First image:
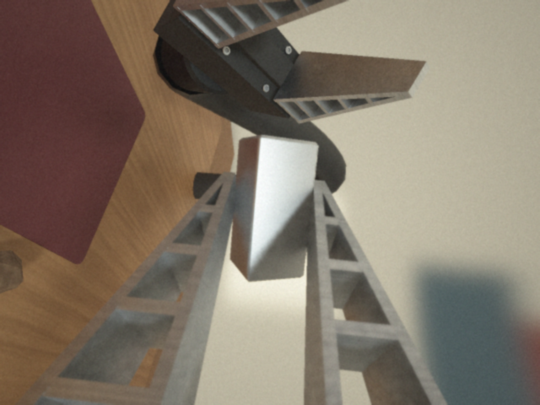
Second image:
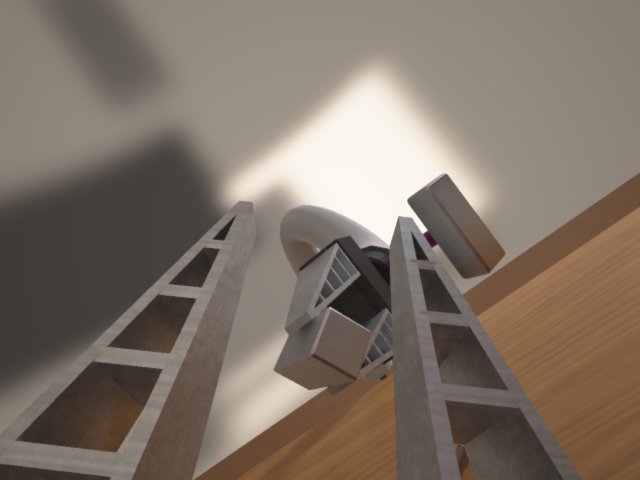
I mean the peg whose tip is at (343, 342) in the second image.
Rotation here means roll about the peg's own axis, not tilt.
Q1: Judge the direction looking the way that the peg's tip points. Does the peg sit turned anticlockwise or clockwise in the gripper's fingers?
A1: clockwise
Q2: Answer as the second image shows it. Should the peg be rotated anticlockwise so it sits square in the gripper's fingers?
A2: no
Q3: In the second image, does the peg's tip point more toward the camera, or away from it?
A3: toward
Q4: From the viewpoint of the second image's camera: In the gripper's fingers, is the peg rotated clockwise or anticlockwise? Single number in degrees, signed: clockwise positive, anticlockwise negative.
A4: -26
